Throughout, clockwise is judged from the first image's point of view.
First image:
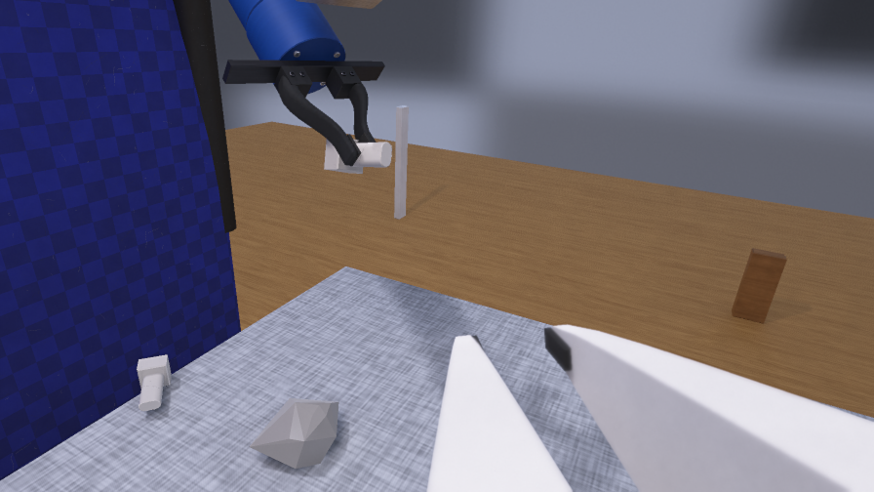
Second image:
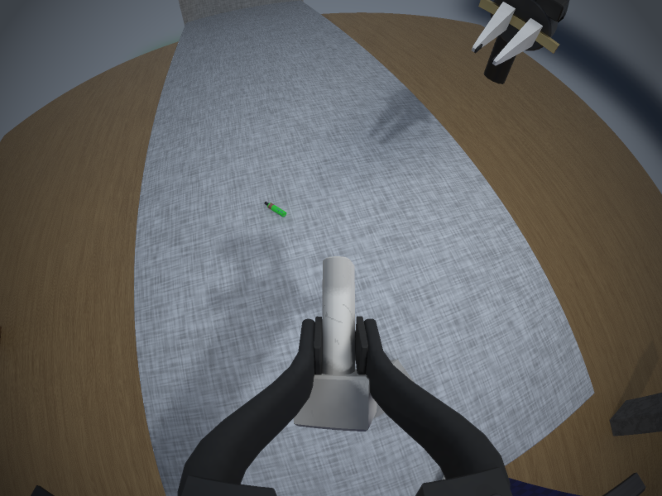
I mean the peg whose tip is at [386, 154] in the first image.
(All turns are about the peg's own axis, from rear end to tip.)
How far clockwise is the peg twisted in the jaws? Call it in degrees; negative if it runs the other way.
+15

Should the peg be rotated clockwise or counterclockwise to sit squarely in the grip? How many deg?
15 deg counterclockwise
